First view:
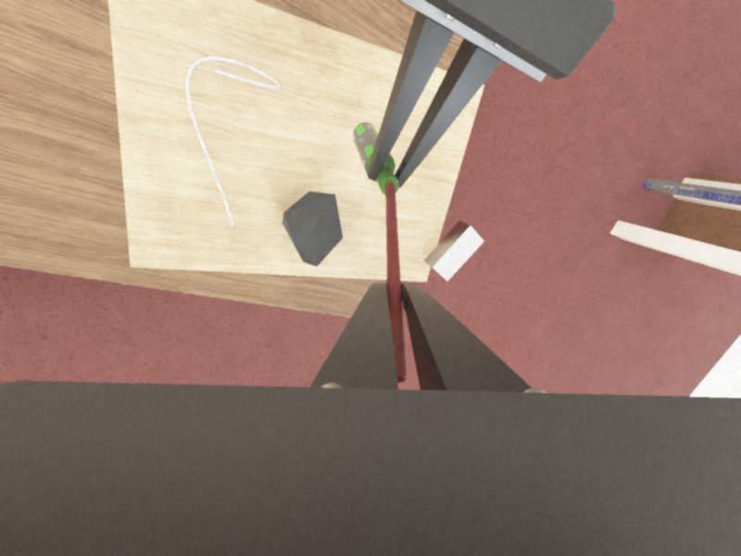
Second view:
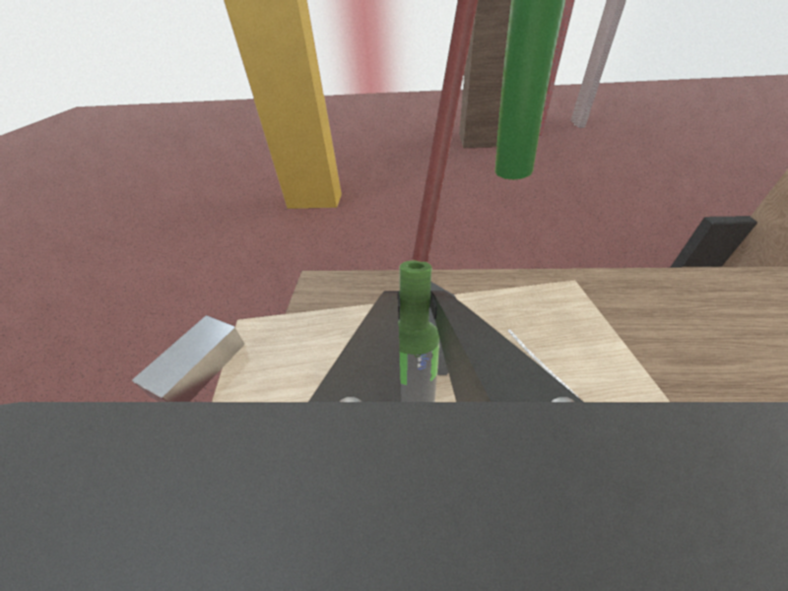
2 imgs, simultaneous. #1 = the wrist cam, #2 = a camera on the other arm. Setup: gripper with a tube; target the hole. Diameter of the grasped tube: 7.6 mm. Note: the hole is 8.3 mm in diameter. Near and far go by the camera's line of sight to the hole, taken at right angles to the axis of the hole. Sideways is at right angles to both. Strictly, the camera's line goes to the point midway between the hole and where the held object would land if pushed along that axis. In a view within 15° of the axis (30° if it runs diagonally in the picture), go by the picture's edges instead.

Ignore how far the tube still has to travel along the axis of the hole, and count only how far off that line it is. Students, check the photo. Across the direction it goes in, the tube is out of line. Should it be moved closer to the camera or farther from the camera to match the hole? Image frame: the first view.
Farther
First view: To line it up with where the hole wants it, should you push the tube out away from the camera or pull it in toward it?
Push out
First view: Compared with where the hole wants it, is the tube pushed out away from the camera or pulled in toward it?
Pulled in
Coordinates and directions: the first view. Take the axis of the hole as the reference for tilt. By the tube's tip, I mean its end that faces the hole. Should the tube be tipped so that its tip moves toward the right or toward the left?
Its tip should move toward the left.
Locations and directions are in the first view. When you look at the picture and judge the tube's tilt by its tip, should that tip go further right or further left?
The tip should go further left.
